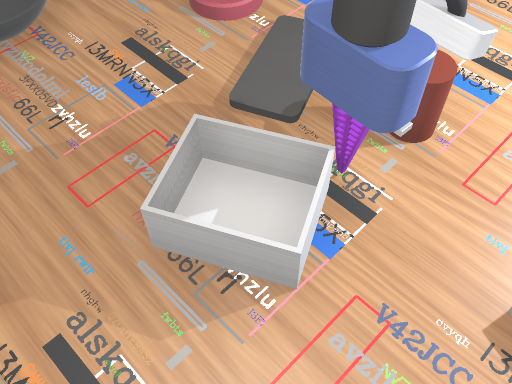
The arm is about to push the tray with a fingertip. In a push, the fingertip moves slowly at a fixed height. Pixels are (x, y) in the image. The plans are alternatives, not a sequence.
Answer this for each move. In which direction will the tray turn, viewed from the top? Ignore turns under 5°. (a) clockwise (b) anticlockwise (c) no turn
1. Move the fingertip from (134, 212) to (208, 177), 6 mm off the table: a
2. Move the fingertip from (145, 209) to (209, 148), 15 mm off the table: a
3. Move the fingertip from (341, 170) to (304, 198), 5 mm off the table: a
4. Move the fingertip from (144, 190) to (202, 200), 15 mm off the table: c
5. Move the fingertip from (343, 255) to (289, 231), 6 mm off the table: c
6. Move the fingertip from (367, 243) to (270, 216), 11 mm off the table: c
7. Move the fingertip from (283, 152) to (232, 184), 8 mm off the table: b
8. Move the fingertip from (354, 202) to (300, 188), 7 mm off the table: b
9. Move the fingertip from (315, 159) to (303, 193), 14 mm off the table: a
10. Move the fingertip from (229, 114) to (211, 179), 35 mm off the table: b
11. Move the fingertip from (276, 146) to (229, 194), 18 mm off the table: b
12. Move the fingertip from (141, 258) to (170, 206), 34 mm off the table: a
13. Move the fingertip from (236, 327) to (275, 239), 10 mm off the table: b
